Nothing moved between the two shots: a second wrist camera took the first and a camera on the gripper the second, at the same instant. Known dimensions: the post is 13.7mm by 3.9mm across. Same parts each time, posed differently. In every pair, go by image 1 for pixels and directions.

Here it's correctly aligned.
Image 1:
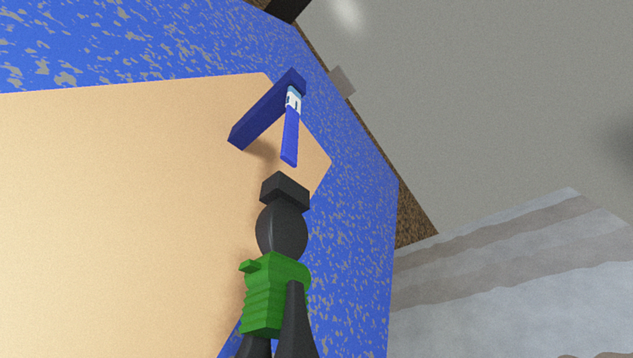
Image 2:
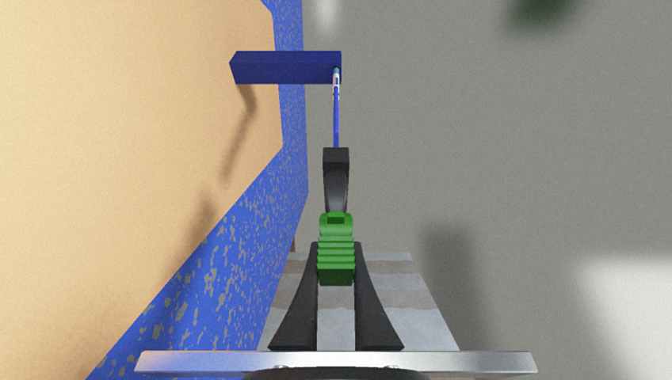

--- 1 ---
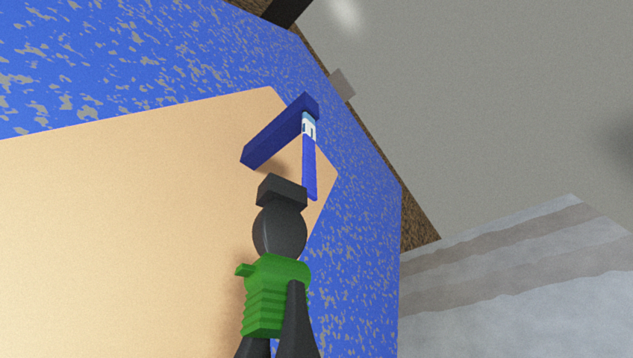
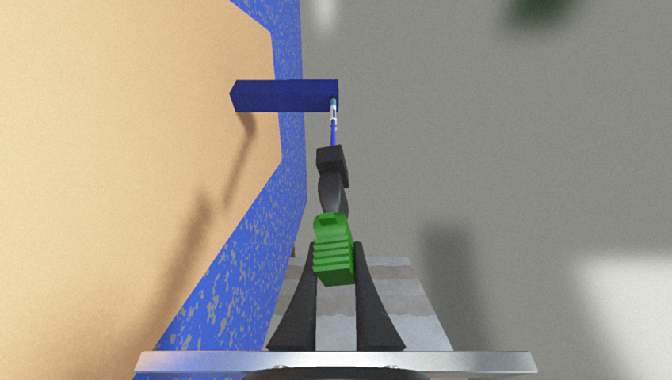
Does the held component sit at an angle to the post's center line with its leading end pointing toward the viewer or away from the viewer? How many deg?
0°

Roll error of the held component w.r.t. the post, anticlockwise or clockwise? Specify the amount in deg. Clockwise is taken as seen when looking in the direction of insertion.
Anticlockwise, 12°

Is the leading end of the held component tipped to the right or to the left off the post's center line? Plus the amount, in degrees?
Left, 2°

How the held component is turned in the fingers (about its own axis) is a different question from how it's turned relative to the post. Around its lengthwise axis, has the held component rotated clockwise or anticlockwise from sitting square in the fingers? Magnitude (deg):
Anticlockwise, 12°

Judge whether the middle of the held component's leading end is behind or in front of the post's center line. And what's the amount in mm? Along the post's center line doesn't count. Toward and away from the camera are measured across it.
In front, 16 mm

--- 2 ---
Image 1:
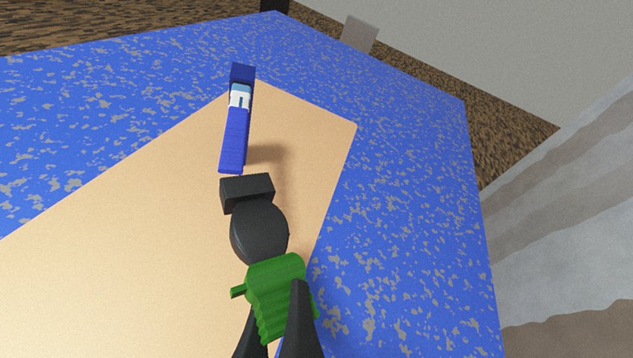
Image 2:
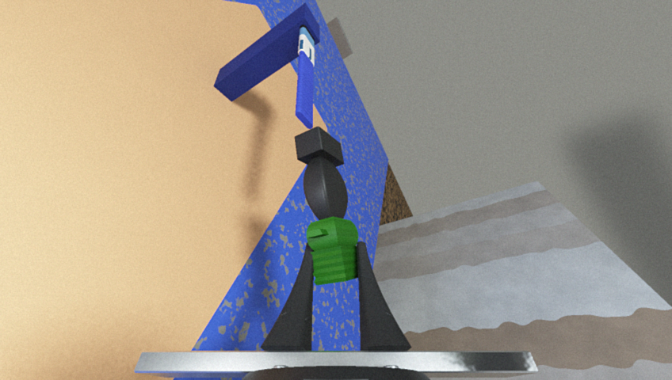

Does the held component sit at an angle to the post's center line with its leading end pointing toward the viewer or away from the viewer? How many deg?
Toward, 2°

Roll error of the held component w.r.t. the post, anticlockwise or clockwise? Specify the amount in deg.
Clockwise, 1°

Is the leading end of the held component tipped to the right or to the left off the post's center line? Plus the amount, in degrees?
Left, 17°

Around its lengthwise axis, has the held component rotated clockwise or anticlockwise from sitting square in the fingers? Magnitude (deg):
Anticlockwise, 28°

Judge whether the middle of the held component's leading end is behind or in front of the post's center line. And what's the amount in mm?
In front, 4 mm

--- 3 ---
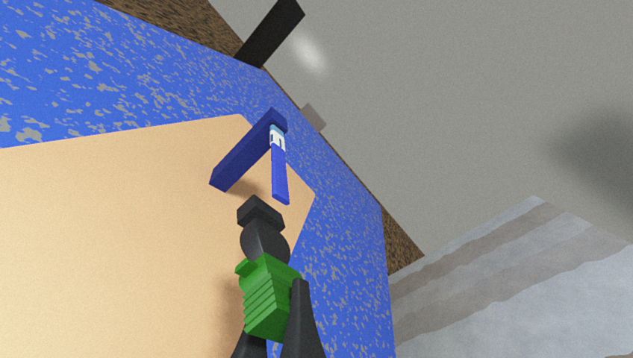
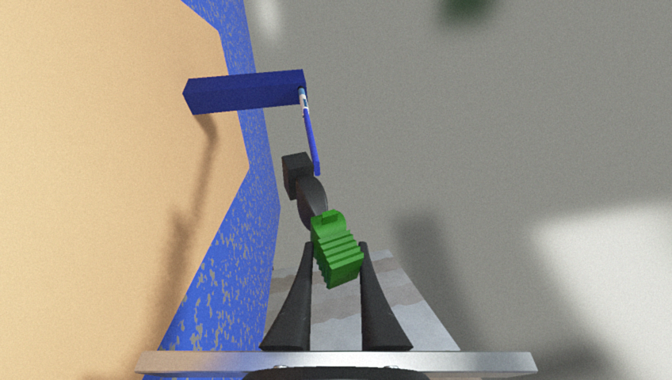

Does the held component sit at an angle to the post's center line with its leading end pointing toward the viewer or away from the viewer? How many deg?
Away, 10°

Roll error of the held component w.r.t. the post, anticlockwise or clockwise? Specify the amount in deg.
Clockwise, 6°

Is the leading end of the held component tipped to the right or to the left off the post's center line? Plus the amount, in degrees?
Left, 8°

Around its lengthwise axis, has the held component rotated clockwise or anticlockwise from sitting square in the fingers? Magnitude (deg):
Clockwise, 5°

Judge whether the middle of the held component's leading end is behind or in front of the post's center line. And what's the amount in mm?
Behind, 7 mm

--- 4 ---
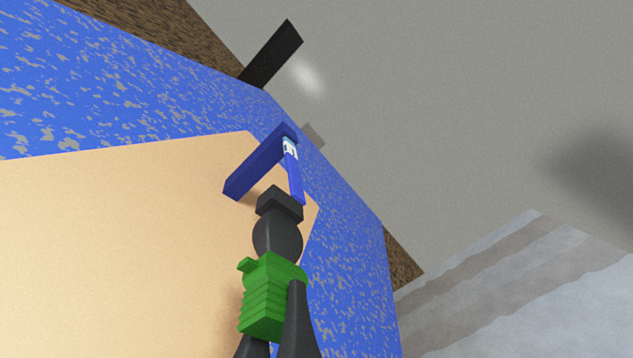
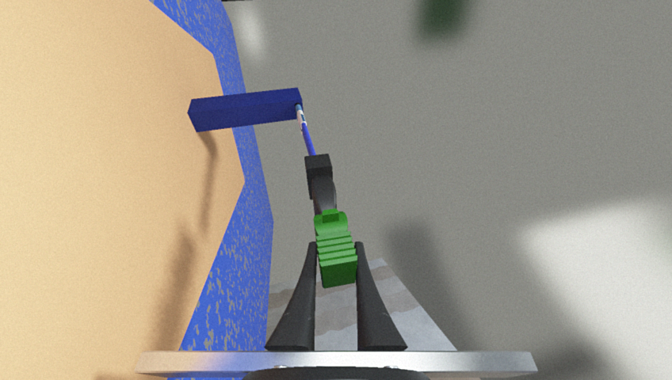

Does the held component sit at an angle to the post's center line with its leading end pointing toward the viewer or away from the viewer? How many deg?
Toward, 1°

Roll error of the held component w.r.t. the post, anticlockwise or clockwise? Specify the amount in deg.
0°

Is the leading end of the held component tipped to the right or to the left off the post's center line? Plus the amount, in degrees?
Right, 5°

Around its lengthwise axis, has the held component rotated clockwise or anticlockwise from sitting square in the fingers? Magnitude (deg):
Anticlockwise, 1°

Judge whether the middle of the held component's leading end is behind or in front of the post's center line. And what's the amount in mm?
In front, 10 mm
